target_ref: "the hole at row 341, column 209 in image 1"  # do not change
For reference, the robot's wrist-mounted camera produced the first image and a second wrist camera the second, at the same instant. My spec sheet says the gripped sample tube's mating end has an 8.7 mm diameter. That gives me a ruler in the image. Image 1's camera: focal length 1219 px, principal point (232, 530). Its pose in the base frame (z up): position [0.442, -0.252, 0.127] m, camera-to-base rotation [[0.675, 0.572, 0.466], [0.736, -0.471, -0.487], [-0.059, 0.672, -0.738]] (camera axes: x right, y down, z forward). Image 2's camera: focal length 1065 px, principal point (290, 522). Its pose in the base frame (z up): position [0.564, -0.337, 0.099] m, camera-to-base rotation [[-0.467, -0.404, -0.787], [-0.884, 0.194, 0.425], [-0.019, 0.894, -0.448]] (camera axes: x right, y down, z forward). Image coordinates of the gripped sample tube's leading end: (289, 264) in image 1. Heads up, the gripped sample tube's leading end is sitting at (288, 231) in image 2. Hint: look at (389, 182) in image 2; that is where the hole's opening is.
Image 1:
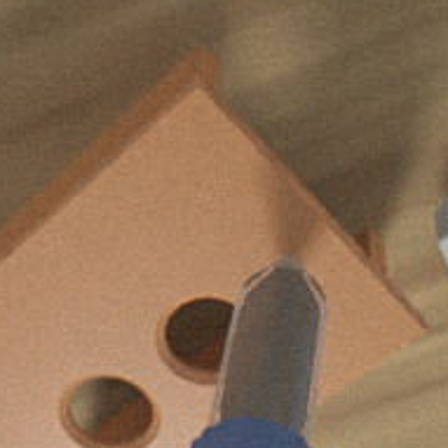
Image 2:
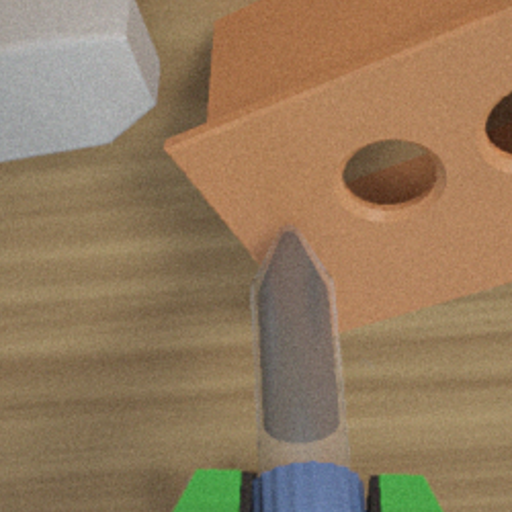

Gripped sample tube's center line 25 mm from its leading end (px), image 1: (261, 419)
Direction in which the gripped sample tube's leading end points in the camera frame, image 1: [0.13, -0.68, 0.72]
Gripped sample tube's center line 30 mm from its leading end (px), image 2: (304, 475)
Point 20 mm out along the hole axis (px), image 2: (394, 344)
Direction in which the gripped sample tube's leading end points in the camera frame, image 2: [-0.05, -0.89, 0.45]
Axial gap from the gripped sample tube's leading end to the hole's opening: 0 mm
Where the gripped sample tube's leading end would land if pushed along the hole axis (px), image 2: (288, 230)
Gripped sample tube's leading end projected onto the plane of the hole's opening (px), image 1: (289, 262)
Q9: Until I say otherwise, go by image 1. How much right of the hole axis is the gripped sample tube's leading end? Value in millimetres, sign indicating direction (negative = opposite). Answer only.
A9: 7
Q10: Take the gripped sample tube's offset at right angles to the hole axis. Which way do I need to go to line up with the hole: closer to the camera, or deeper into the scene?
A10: Deeper into the scene.
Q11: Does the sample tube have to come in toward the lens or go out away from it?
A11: out
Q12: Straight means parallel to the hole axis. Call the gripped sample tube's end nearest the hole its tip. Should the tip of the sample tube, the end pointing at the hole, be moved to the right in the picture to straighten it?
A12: No
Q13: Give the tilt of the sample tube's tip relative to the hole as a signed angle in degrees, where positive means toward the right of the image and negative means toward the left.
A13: +4°
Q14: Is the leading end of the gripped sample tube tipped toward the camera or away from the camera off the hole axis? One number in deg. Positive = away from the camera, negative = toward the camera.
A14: -1
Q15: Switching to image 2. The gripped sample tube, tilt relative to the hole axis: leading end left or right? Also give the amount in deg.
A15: Left, 4°
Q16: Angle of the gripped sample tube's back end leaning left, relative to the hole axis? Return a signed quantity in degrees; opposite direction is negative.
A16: -4
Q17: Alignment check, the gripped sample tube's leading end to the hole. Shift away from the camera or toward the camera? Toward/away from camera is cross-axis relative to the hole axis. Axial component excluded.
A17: Toward
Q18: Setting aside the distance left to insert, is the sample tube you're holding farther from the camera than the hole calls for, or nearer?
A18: Farther
